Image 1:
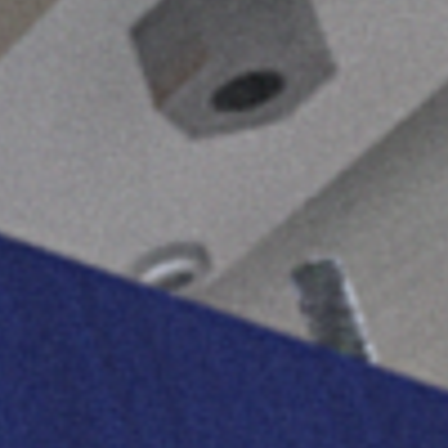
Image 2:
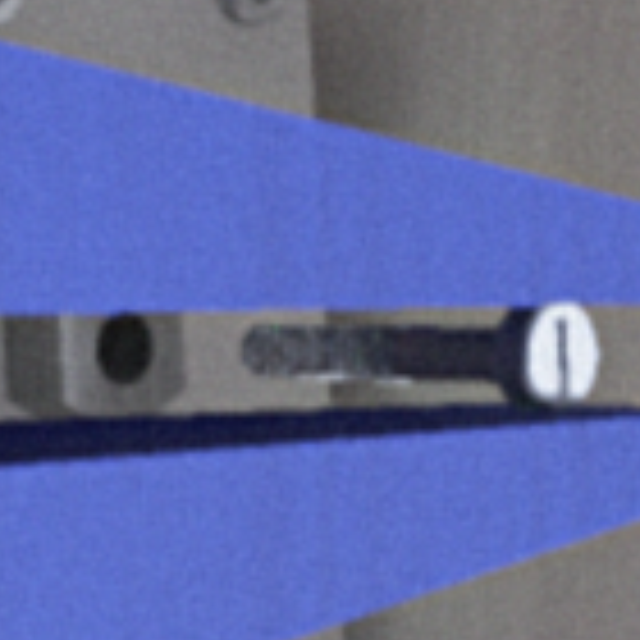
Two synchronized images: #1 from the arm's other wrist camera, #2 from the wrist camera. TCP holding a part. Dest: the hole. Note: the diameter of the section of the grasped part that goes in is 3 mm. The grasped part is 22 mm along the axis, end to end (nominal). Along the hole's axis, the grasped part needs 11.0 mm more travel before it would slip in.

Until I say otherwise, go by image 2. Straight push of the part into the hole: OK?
Yes. It's lined up and straight, so push it straight in.
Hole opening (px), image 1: [248, 91]
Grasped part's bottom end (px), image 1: [313, 268]
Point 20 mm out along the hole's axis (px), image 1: [365, 417]
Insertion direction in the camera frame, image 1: [-0.34, -0.90, 0.28]
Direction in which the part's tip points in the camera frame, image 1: [-0.34, -0.90, 0.28]
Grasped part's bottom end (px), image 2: [259, 350]
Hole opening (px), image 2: [124, 348]
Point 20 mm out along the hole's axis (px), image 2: [375, 354]
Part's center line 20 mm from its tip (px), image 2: [532, 355]
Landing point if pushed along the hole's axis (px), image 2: [125, 347]
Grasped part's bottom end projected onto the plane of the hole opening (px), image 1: [249, 91]
